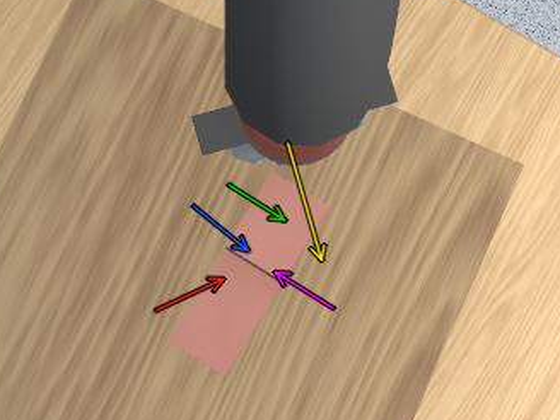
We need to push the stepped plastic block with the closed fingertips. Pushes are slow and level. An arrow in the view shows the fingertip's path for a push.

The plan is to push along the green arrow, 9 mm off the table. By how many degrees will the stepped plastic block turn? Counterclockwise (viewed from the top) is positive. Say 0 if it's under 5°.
-27
